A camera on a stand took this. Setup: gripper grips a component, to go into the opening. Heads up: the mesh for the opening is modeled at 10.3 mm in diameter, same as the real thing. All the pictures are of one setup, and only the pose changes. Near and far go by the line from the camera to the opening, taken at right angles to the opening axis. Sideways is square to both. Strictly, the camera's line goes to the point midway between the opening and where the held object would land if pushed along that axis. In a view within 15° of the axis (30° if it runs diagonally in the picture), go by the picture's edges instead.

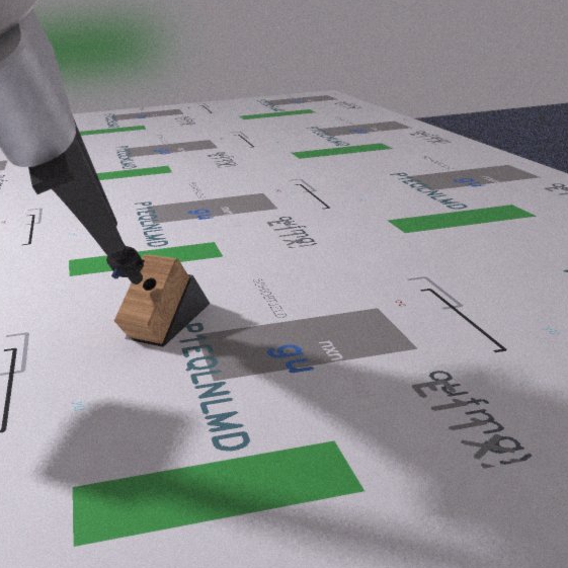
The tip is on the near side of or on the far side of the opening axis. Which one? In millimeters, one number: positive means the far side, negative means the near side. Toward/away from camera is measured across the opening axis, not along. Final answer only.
-0.1
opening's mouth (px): x=149, y=284
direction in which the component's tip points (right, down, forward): [0.35, 0.62, 0.70]

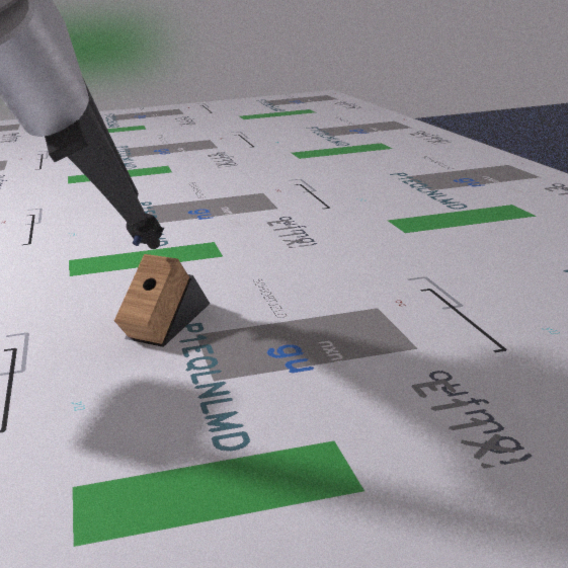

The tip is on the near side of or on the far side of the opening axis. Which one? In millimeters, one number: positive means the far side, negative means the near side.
18.0
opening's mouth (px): x=149, y=284
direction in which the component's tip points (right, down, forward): [0.31, 0.53, 0.79]

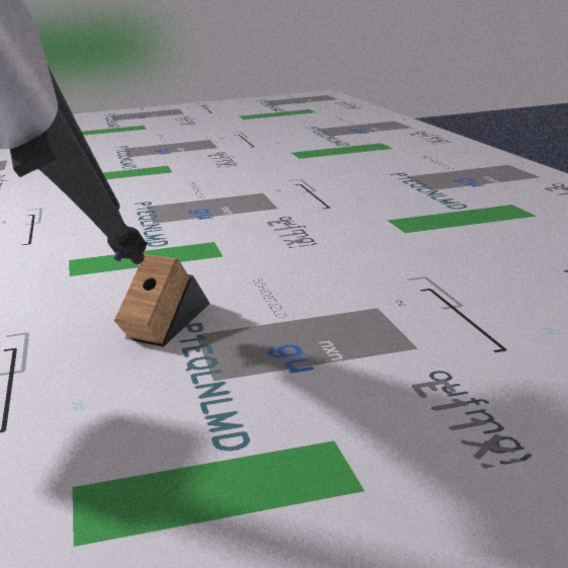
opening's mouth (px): x=149, y=284
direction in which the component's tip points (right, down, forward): [0.31, 0.53, 0.79]

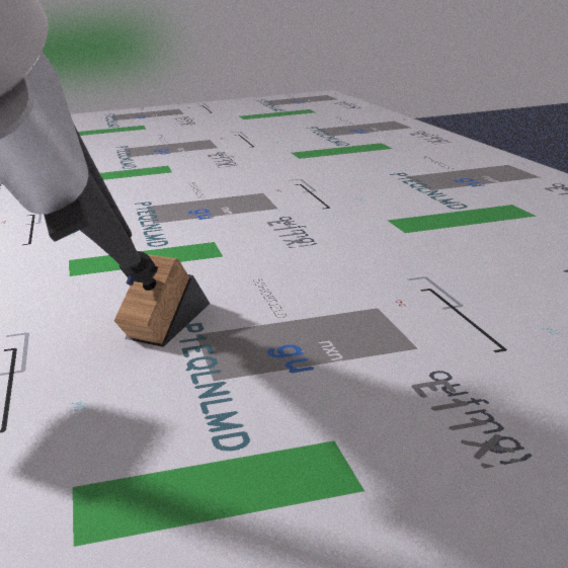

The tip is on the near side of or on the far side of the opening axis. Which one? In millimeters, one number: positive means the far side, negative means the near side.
1.2
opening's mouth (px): x=149, y=284
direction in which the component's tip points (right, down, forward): [0.28, 0.46, 0.84]

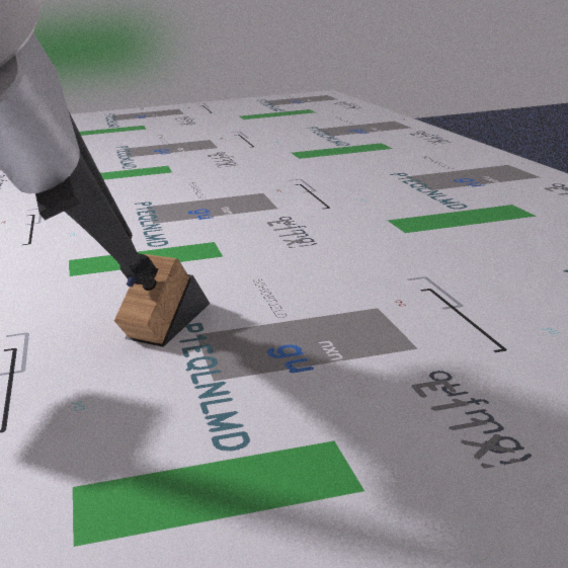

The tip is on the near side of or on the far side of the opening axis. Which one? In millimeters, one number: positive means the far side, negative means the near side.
0.0
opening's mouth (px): x=149, y=284
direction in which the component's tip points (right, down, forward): [0.31, 0.53, 0.79]

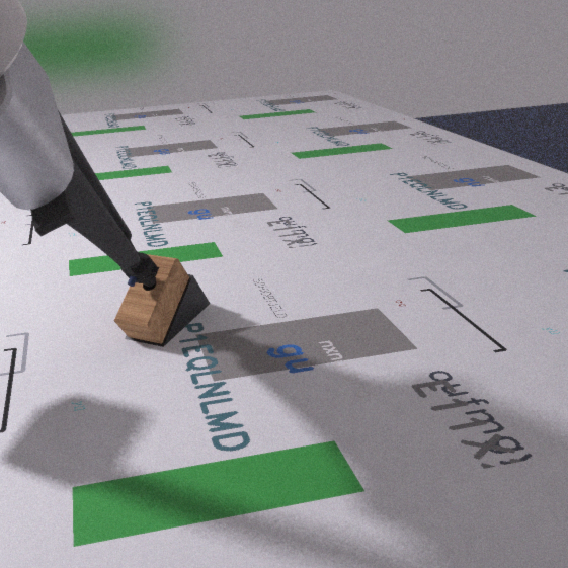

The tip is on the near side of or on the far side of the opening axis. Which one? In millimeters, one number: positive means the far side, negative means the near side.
0.6
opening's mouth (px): x=149, y=284
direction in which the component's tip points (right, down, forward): [0.33, 0.48, 0.81]

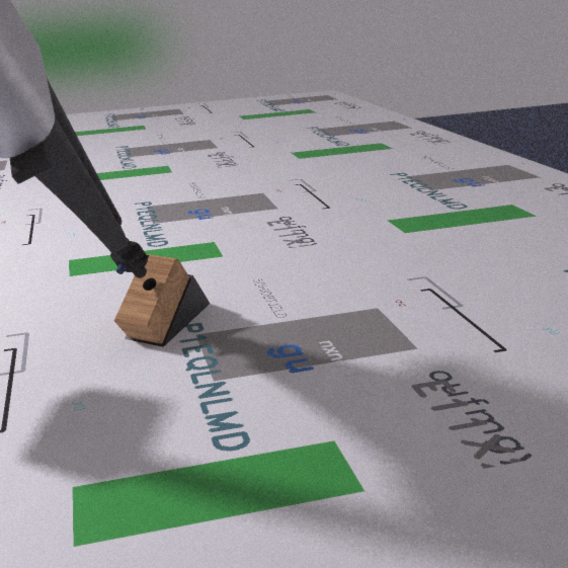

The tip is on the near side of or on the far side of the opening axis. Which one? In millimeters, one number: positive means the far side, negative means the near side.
2.4
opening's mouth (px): x=149, y=284
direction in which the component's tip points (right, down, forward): [0.34, 0.58, 0.74]

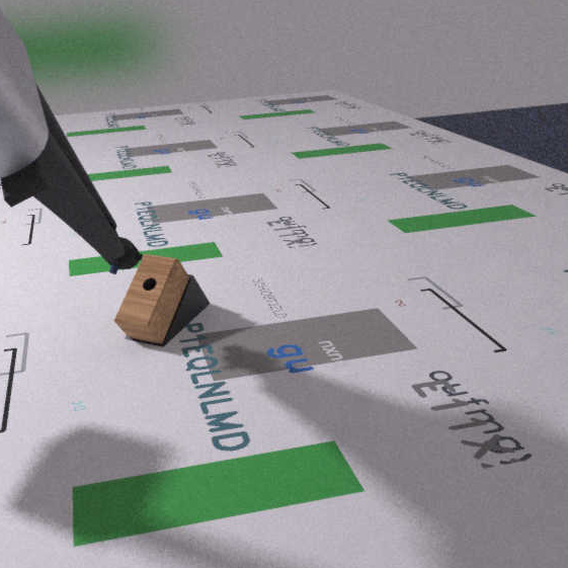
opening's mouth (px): x=149, y=284
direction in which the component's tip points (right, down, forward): [0.19, 0.32, 0.93]
